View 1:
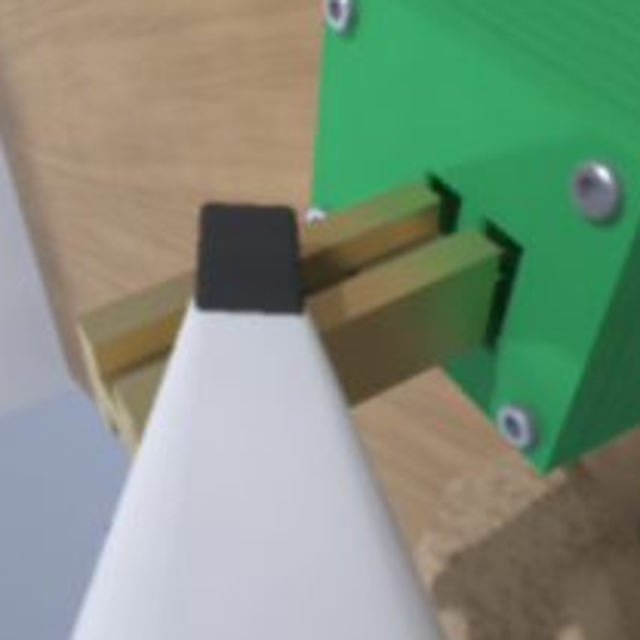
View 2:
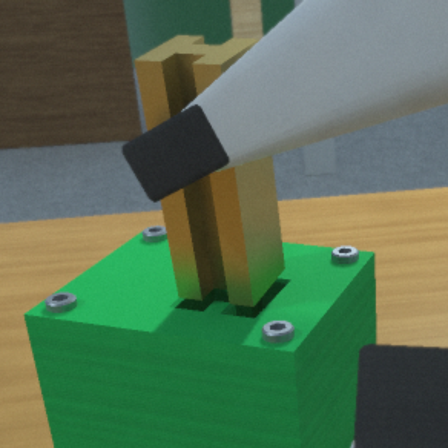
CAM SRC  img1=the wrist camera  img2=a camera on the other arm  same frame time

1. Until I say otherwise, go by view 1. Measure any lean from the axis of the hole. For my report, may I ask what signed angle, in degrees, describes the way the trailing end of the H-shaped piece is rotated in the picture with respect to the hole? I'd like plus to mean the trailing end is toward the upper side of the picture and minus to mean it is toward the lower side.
-2.5°
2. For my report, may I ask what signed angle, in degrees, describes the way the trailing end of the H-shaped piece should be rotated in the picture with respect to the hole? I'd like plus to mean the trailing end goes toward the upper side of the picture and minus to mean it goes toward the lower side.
+2.5°
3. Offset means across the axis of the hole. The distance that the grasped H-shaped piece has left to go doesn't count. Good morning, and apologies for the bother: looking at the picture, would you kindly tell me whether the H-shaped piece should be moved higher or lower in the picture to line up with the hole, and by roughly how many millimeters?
Lower, by 0.7 mm
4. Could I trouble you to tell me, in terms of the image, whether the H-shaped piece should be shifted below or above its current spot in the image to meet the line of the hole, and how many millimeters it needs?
Below, 0.7 mm
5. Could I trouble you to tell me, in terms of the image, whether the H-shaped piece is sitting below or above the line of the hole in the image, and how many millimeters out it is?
Above, 0.7 mm
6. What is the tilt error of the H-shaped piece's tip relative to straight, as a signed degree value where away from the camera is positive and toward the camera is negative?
-3.6°
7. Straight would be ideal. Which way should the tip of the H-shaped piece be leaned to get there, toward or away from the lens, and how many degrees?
Away from the lens, 3.6°
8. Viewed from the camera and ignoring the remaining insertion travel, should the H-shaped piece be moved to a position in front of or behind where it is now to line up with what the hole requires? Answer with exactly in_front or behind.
behind
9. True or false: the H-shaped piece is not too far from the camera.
True
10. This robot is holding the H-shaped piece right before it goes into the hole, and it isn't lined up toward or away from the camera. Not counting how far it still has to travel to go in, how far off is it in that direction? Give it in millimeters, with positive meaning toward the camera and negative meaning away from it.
+0.9 mm
